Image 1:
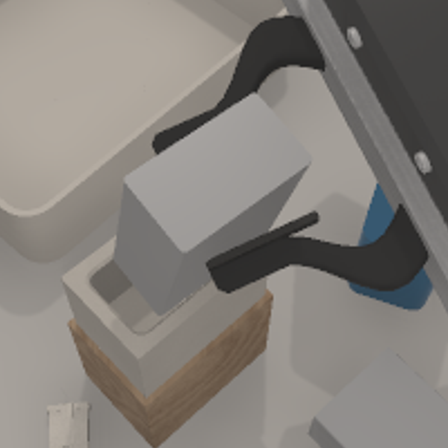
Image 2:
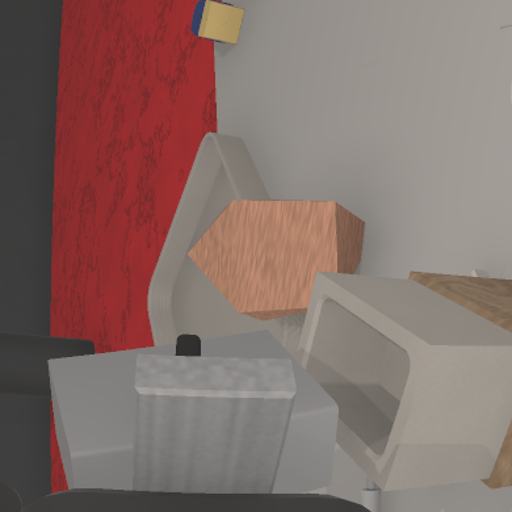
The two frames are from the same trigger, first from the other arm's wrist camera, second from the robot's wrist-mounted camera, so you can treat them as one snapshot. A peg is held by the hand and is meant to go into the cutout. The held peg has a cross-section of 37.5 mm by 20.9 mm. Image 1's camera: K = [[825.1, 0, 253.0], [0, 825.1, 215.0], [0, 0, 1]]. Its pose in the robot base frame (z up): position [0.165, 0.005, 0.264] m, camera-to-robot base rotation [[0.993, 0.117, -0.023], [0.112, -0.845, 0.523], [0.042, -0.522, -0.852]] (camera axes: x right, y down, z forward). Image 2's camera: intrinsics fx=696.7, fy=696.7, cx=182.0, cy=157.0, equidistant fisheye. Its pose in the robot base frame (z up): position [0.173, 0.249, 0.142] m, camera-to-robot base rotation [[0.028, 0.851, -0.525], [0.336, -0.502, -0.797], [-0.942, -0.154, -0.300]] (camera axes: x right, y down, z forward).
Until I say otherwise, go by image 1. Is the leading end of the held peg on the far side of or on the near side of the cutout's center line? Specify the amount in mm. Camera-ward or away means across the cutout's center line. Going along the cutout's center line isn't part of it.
near side, 3 mm
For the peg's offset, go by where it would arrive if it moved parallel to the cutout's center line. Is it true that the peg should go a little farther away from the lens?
Yes
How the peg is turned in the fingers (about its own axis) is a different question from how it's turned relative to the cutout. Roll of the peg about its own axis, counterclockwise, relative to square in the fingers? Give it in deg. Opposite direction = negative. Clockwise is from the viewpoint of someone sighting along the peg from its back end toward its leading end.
15.1
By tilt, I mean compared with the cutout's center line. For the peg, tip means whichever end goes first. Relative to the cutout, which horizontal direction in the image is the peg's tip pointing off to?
Left
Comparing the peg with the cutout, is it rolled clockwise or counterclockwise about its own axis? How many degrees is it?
clockwise, 2.8°
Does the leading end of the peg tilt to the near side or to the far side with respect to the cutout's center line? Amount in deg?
far side, 10.5°
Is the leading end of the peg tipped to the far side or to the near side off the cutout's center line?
far side
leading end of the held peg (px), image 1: (190, 247)
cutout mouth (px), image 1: (167, 262)
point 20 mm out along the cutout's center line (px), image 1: (163, 227)
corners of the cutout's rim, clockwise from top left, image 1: (85, 278), (191, 196), (247, 247), (140, 335)
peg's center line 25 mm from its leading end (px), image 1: (203, 213)
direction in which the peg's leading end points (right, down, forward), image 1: [-0.20, 0.36, 0.91]
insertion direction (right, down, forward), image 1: [-0.04, 0.52, 0.85]
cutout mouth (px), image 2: (348, 371)
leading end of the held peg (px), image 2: (296, 403)
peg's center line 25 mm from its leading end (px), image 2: (187, 424)
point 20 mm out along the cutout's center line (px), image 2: (271, 369)
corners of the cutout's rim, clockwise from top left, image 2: (320, 295), (410, 358), (378, 460), (298, 381)
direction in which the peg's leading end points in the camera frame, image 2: [0.96, -0.07, 0.27]
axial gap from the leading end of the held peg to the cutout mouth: 13 mm
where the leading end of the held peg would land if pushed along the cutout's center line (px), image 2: (347, 403)
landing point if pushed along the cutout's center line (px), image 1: (191, 270)
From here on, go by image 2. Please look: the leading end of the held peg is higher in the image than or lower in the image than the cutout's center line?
lower
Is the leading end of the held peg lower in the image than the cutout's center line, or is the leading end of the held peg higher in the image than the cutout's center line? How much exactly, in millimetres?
lower, 7 mm
